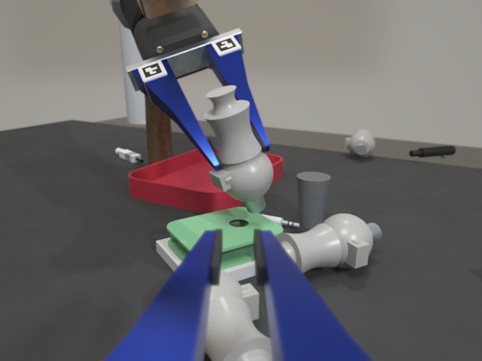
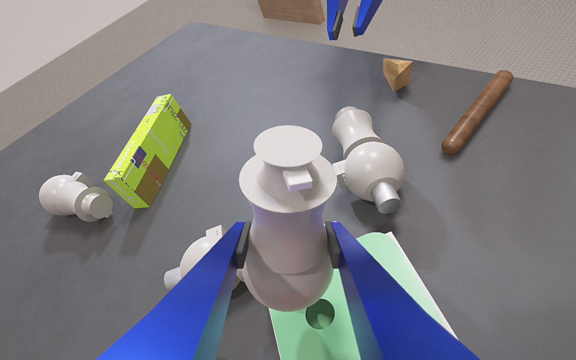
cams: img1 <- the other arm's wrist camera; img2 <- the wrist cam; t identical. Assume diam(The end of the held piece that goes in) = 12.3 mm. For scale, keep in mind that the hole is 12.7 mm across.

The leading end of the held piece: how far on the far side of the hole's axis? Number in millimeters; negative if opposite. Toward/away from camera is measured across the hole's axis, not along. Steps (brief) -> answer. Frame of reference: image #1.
Image #1: tip at [256, 207], hole at [238, 223]
Image #2: tip at [287, 298], hole at [319, 313]
Let g be the gap along the axis, d the offset away from image #1's camera, and s the offset to the right in image #1
s ≈ 11.2 mm
In image #1 it looks 9.7 mm out along the axis: 0.91 g + 0.4 d - 0.01 s = 9.7
In image #2 it looks 12.3 mm out along the axis: 0.39 g - 0.61 d + 0.68 s = 12.3
Solving: g = 11.1 mm, d = -0.6 mm
Final answer: -0.6
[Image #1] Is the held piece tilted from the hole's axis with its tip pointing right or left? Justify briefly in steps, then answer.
Tip at [256, 207]
50 mm back along its center line: [235, 137]
If it were straight, that would be at [257, 130]
The difference has a component of 22.5 px left
At about 1.7 px/mm, that's 22.5 / 1.7 = 13.2 mm
Its upper end leans asin(13.2 / 50) = 15° that way, so its tip points right
Final answer: right
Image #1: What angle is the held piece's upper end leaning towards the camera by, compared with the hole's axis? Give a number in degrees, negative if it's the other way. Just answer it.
11
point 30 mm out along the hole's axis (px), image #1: [238, 179]
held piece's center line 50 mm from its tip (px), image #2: [287, 218]
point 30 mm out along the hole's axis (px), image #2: [299, 284]
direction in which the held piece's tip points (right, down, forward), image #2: [0.00, 0.74, 0.68]
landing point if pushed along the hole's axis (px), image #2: [295, 307]
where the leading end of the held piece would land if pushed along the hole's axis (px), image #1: [256, 223]
